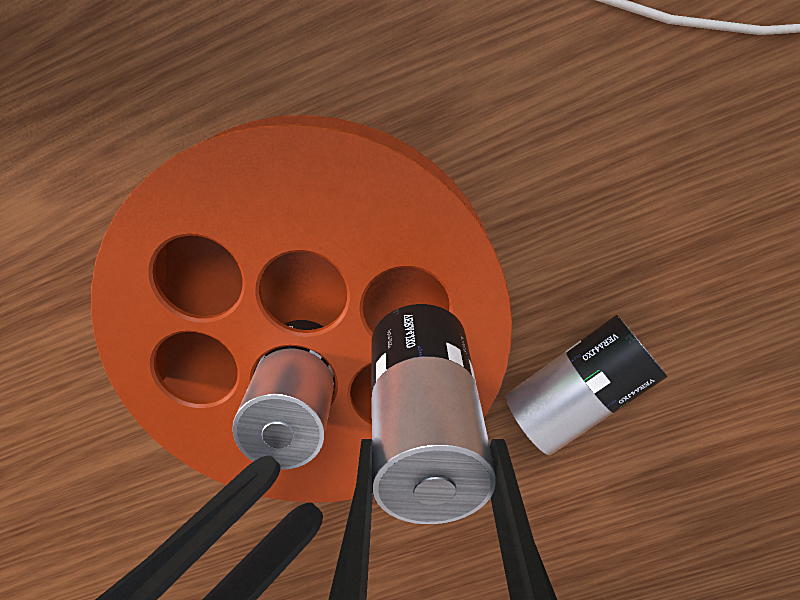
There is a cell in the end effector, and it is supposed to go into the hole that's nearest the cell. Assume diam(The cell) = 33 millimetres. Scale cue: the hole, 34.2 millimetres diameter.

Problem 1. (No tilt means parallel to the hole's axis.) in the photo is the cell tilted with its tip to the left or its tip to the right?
left
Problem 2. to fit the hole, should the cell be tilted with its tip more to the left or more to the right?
right
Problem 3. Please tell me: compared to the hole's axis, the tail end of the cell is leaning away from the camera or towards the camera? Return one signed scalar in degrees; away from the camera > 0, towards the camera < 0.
+12
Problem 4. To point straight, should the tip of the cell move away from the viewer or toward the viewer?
away
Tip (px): (418, 341)
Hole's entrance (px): (406, 309)
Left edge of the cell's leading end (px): (371, 344)
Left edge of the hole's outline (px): (362, 311)
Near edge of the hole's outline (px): (404, 268)
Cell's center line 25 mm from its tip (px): (424, 392)
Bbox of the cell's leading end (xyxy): [371, 303, 465, 376]
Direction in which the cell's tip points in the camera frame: [-0.04, -0.58, 0.82]
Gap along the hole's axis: 26.3 mm
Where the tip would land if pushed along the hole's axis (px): (416, 310)
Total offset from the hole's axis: 4.0 mm
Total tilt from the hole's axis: 12°
